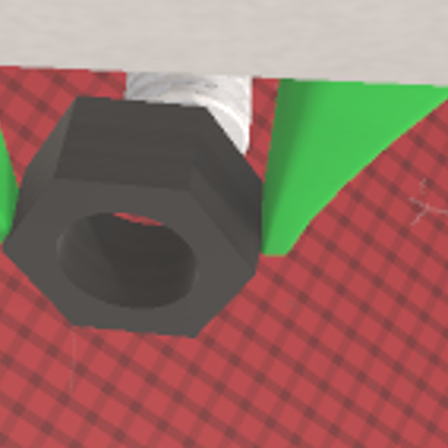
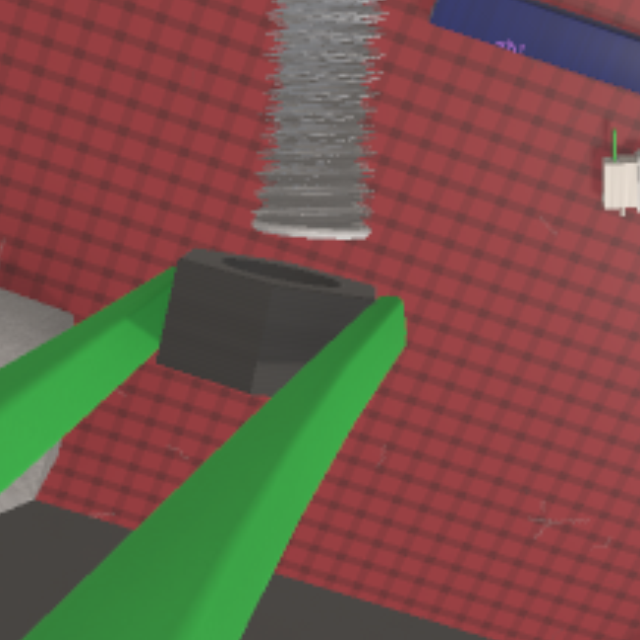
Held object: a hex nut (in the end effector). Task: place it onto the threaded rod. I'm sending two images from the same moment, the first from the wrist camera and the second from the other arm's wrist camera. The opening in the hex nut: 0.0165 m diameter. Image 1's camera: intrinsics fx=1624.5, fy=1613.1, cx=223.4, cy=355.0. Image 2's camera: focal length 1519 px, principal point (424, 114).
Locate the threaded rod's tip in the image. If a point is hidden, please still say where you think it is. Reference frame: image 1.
(185, 140)

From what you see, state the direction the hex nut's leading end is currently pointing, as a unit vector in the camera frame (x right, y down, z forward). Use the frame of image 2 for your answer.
[0.21, -0.98, 0.01]

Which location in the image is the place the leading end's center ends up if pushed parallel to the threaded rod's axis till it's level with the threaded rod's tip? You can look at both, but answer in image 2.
(284, 229)

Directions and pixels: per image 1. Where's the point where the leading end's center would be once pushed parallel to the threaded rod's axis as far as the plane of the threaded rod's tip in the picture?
(149, 141)

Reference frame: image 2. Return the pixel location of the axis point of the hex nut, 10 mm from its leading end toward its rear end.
(265, 347)

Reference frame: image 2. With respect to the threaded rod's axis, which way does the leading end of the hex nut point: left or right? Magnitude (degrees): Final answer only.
right, 7.7°

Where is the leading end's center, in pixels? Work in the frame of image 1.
(147, 177)

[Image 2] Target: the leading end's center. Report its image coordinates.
(281, 272)

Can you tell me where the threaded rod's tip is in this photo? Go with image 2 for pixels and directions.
(311, 232)

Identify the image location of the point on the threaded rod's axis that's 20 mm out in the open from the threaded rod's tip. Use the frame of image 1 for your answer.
(178, 272)

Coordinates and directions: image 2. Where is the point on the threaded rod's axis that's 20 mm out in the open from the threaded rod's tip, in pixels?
(299, 386)

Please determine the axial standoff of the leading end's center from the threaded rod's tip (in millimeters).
5.7 mm

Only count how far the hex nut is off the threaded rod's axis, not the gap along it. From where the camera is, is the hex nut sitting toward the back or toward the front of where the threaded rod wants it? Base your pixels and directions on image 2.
back

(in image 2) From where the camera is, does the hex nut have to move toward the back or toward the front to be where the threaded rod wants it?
front
